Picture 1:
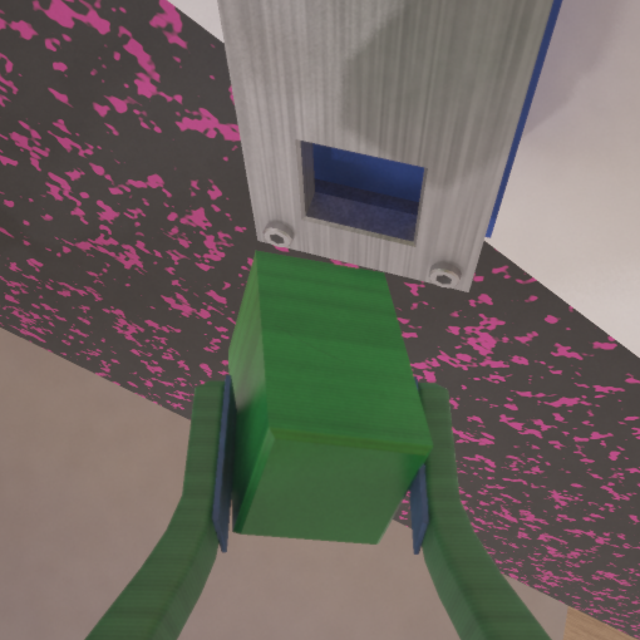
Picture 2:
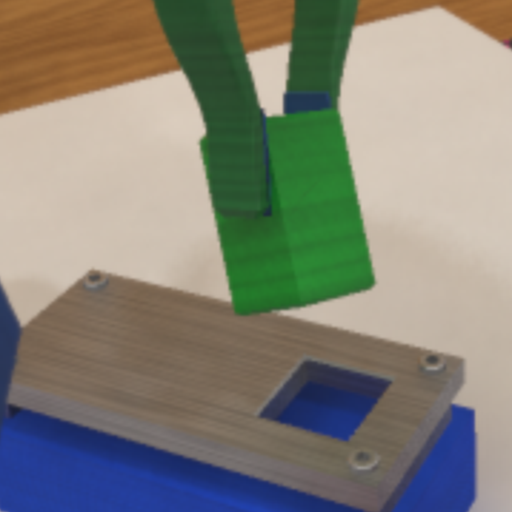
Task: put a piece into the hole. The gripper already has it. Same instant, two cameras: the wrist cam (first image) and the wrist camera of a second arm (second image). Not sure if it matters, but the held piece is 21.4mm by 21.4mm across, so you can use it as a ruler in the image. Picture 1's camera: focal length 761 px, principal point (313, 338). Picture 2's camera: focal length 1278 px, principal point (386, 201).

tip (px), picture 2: (306, 302)
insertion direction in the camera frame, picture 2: [0.05, 0.86, 0.50]
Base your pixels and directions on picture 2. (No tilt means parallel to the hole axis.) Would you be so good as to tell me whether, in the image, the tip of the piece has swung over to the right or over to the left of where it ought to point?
It has swung 6° over to the right.
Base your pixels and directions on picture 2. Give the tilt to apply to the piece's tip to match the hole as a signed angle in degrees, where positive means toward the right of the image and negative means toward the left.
-6°
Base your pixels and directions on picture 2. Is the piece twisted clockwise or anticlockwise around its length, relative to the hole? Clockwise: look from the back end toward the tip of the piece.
clockwise
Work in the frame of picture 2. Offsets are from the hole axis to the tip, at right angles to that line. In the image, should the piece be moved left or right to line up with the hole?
Right
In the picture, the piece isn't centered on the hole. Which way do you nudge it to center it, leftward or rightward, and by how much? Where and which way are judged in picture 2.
Rightward, 2 mm
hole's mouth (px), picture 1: (359, 196)
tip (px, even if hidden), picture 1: (303, 309)
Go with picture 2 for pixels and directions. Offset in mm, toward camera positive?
1 mm
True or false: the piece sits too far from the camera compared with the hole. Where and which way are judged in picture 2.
False
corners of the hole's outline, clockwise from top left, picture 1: (299, 142), (423, 169), (412, 244), (304, 218)
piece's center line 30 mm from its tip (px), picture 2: (277, 163)
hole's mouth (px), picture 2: (325, 396)
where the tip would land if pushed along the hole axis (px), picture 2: (316, 401)
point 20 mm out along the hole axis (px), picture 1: (327, 285)
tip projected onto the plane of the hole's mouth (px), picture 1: (347, 189)
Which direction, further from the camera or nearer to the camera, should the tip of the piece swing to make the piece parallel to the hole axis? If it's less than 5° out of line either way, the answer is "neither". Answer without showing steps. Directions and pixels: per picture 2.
further
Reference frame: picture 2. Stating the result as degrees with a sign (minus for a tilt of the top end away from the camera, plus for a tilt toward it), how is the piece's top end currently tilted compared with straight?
-31°
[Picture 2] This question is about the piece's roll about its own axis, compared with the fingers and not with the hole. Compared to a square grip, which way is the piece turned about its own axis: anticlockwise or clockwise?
clockwise
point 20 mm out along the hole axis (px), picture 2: (318, 322)
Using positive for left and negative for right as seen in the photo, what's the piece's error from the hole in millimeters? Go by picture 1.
+2 mm
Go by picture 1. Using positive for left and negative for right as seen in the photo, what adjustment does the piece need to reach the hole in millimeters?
-2 mm
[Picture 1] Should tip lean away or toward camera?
toward
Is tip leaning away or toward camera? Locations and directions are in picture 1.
away
